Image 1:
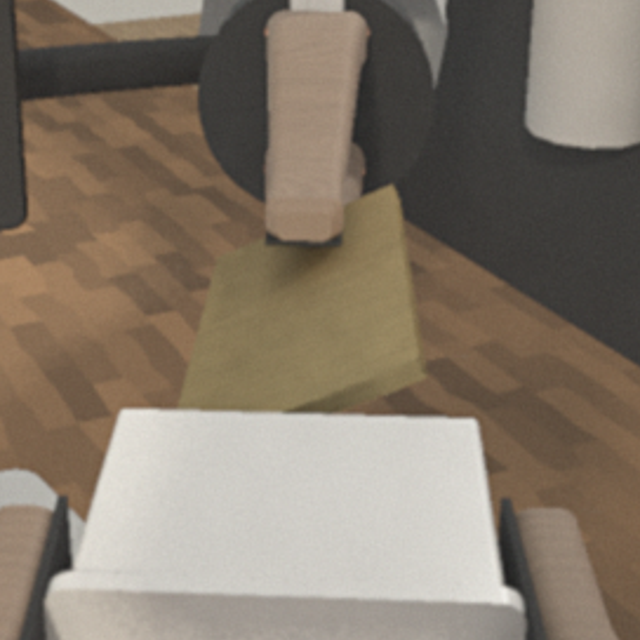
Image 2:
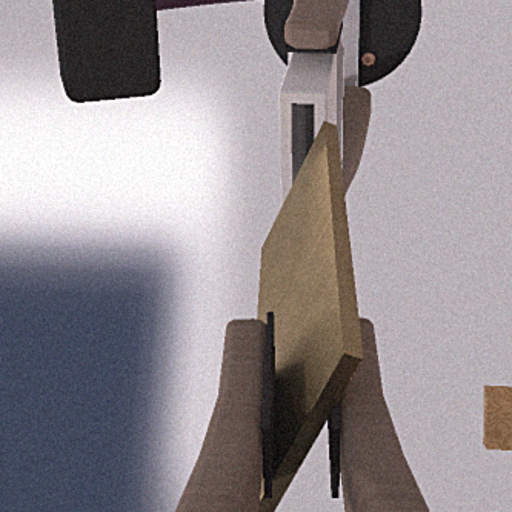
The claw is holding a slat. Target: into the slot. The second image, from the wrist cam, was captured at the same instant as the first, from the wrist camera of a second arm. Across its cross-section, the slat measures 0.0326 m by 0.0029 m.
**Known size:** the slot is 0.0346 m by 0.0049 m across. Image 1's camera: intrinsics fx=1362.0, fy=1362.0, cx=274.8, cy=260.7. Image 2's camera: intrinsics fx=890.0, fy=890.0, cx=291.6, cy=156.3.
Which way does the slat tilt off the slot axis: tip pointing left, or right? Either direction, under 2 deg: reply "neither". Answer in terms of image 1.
neither
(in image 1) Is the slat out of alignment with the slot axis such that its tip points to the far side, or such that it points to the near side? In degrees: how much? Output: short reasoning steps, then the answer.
Tip at (294, 418)
50 mm back along its center line: (303, 279)
If it were straight, that would be at (307, 246)
The difference has a component of 32.2 px to the far side
At about 6.01 px/mm, that's 32.2 / 6.01 = 5.4 mm
Its back end leans asin(5.4 / 50) = 6° that way, so its tip points to the near side
Answer: near side, 6 deg
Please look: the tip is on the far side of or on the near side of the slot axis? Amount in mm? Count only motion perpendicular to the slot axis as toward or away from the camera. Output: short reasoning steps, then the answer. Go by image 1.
Image 1: tip at (294, 418), slot at (297, 451)
Image 2: tip at (298, 188), slot at (303, 177)
Let g be the gap along the axis, d the offset away from image 1's camera, and s the offset to the right in image 1
s ≈ -0.7 mm
In image 1 it looks 3.8 mm out along the axis: 0.54 g - 0.84 d = 3.8
In image 2 it looks -0.6 mm across the axis (right is positive): 0.97 d + 0.25 s = -0.6
Solving: g = 6.4 mm, d = -0.4 mm
Answer: near side, 0.4 mm
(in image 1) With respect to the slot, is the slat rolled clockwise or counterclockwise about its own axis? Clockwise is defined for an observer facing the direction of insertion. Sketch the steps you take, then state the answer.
Across its tip, its midline runs from (169, 467) to (423, 368)
Matched to the slot, that would run from (155, 415) to (433, 422)
So it's rolled about 24° clockwise
Answer: clockwise
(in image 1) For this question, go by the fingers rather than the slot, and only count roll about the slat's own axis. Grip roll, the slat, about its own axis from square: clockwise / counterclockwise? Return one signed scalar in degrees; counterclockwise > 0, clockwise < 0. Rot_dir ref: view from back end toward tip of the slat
-24
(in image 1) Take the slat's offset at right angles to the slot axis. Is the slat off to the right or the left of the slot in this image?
The left
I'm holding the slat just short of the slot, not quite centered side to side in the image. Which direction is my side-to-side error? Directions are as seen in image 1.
Leftward.
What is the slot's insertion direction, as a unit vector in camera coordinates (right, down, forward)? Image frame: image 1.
[-0.05, 0.41, -0.91]
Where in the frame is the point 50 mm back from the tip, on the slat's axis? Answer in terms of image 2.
(299, 327)
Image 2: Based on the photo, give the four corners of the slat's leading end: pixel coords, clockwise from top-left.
(324, 120), (336, 125), (273, 251), (261, 247)
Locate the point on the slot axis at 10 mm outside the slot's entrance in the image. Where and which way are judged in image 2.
(298, 199)
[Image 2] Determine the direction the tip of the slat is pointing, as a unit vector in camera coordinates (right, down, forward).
[0.00, -0.41, 0.91]
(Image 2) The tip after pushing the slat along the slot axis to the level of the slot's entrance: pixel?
(301, 175)
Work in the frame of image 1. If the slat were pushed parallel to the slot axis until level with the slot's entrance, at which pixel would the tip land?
(291, 447)
